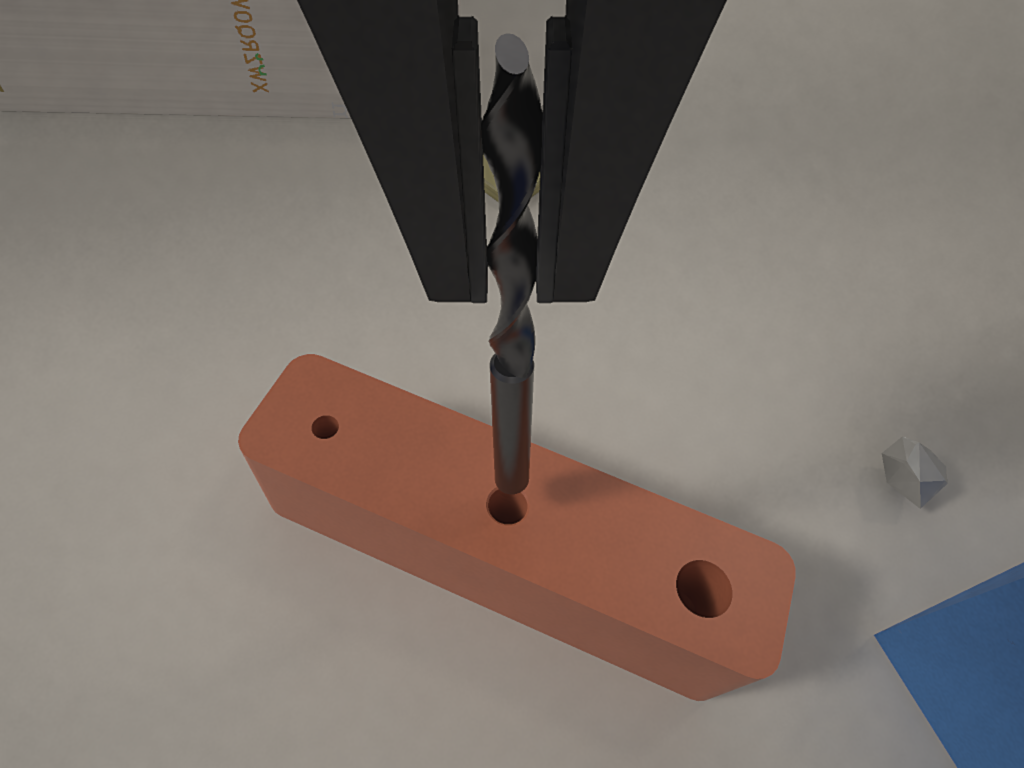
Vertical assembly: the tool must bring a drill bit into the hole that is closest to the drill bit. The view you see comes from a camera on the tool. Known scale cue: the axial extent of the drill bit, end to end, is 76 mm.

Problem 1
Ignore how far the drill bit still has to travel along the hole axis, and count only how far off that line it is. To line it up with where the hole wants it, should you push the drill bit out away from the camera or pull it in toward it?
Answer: Pull in

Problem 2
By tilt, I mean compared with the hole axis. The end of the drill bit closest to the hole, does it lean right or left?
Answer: It leans right.

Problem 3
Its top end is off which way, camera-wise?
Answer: Away from the camera.

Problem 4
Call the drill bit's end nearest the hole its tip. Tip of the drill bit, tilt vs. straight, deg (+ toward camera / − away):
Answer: 2°

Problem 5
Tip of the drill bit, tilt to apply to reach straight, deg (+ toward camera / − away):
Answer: -2°
